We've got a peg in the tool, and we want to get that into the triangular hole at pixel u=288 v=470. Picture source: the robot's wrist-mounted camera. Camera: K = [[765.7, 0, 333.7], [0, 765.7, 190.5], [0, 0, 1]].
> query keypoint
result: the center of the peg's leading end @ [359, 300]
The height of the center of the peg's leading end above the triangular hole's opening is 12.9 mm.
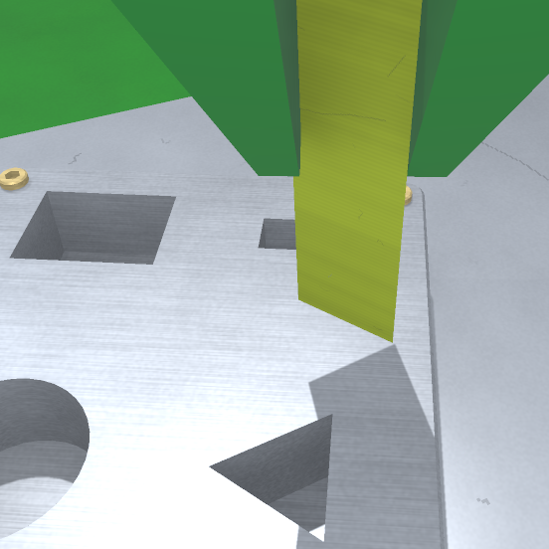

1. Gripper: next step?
Swing the peg's top 2° away from the camera, pivoting on its bottom. Twist it 3° clockwise, as seen from its top. Shift the peg 10.2 mm left and 20.1 mm towards the camera. Then guide it straight in.
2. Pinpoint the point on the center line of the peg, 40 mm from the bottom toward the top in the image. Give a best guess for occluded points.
[368, 70]
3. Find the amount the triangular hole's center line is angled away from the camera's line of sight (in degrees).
31°
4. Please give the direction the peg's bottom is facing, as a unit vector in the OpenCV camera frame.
[0.00, 0.75, 0.66]
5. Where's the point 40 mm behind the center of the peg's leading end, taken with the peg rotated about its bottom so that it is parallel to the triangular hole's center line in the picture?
[368, 62]
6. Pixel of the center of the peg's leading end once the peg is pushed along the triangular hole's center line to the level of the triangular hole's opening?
[357, 355]
